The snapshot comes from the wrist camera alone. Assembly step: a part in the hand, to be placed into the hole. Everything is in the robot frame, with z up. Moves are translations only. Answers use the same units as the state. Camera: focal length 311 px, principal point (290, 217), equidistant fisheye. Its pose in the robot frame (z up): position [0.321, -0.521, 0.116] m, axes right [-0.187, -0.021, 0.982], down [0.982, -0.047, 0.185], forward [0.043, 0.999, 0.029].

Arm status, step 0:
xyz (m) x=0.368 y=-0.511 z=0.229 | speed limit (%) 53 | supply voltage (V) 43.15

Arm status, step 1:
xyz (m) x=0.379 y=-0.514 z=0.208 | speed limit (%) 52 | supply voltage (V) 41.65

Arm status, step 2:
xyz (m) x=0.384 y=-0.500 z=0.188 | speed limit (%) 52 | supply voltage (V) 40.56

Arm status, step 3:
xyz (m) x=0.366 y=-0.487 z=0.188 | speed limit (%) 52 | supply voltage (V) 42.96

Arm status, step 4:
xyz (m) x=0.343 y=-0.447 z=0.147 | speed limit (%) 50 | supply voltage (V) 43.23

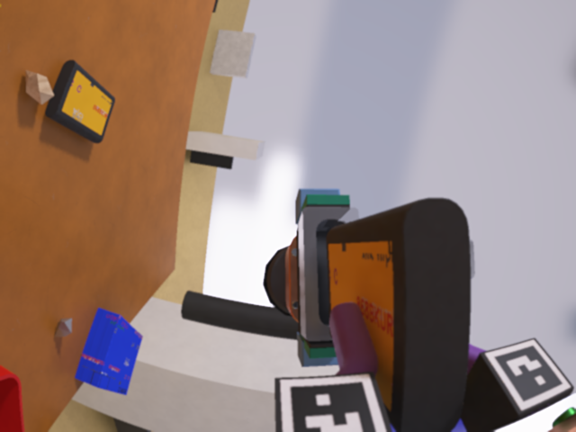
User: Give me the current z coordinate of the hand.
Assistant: 0.147
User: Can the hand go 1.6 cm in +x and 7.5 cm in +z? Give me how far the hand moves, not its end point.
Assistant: x=0.016 y=0.000 z=0.075
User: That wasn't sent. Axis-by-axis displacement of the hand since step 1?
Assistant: x=-0.036 y=0.067 z=-0.061
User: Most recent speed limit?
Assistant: 50%
